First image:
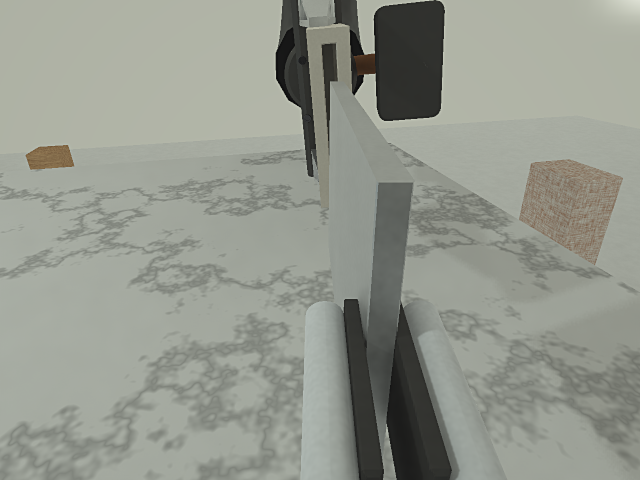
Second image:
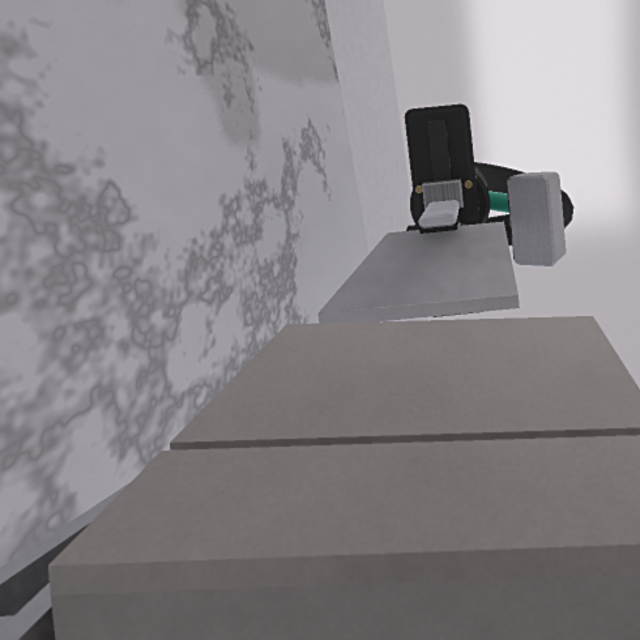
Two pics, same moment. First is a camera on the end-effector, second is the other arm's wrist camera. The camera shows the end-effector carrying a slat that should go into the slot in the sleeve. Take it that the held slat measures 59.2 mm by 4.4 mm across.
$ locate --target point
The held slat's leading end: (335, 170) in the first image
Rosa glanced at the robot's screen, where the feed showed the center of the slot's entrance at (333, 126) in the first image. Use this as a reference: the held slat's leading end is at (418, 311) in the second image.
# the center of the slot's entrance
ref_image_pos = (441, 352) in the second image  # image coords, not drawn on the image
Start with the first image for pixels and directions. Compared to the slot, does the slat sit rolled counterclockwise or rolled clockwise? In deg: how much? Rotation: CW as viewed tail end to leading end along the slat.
5 degrees clockwise
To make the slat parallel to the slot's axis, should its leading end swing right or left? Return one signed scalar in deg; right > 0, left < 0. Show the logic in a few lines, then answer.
Leading end at (335, 170)
50 mm back along its center line: (349, 234)
If it were straight, that would be at (344, 238)
The difference has a component of 4.7 px right
At about 4.08 px/mm, that's 4.7 / 4.08 = 1.2 mm
Its tail end leans asin(1.2 / 50) = 1° that way, so its leading end points left
Final answer: 1
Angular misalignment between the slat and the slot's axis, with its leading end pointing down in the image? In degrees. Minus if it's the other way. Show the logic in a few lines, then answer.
Leading end at (335, 170)
50 mm back along its center line: (349, 234)
If it were straight, that would be at (344, 238)
The difference has a component of 3.7 px up in the image
At about 3.59 px/mm, that's 3.7 / 3.59 = 1.0 mm
Its tail end leans asin(1.0 / 50) = 1° that way, so its leading end points down in the image
Final answer: 1
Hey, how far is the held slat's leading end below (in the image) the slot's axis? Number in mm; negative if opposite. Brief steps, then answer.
Leading end at (335, 170), slot at (333, 126)
Gap along the axis ≈ 27.5 mm
Pushed straight in, it lands at (332, 148)
Its miss has a component of 21.9 px down in the image
Scale that way ≈ 2.44 px/mm
Offset = 21.9 / 2.44 = 9.0 mm
Final answer: 9.0
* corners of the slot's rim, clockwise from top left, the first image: (321, 44), (335, 43), (344, 195), (332, 196)
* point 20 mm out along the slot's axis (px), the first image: (336, 139)
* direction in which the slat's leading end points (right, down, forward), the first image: [-0.04, -0.46, 0.89]
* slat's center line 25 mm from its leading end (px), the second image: (429, 280)
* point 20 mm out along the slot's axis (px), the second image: (447, 316)
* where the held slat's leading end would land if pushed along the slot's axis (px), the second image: (403, 358)
